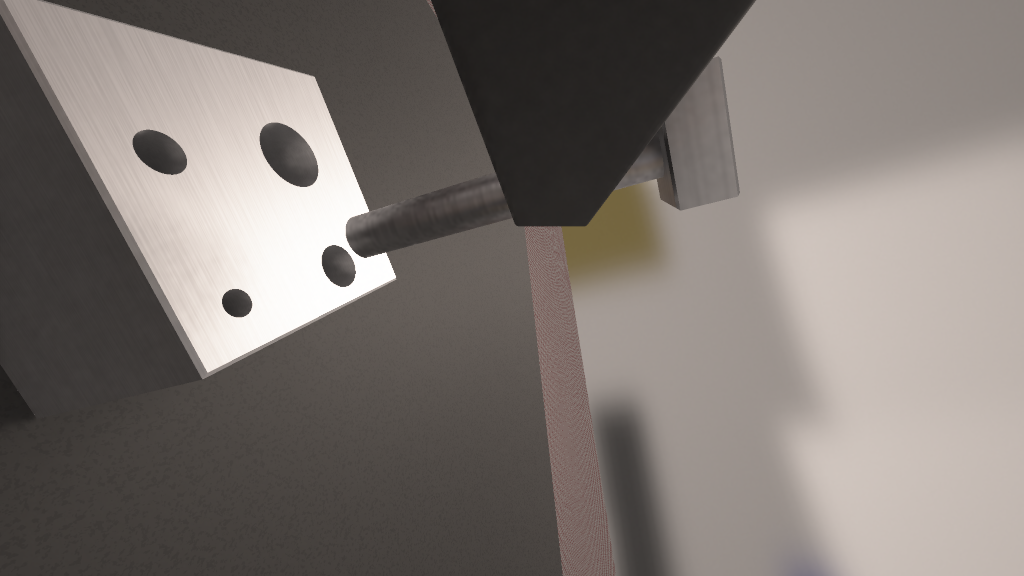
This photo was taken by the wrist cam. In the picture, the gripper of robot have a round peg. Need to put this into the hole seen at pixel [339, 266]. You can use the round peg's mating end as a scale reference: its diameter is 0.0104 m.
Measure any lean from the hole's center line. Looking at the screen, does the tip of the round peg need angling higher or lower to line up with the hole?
Lower
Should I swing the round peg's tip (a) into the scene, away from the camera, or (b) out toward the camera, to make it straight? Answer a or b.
a
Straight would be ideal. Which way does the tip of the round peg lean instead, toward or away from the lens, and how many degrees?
Toward the lens, 2°
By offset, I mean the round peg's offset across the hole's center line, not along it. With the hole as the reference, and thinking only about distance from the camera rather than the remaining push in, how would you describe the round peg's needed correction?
Further from the camera
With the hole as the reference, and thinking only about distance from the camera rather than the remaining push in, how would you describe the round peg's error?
Closer to the camera than the target
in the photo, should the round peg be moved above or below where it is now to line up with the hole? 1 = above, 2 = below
2
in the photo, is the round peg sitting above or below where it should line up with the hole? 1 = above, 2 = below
1
